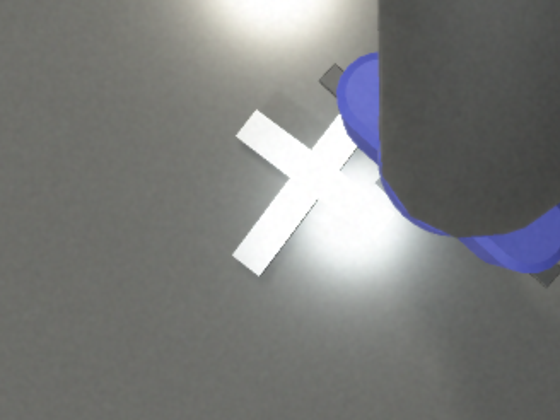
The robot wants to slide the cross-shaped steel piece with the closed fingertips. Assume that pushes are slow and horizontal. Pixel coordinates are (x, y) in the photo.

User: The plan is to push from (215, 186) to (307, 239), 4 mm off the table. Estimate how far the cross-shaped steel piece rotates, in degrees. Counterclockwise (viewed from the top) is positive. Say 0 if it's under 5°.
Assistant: 29
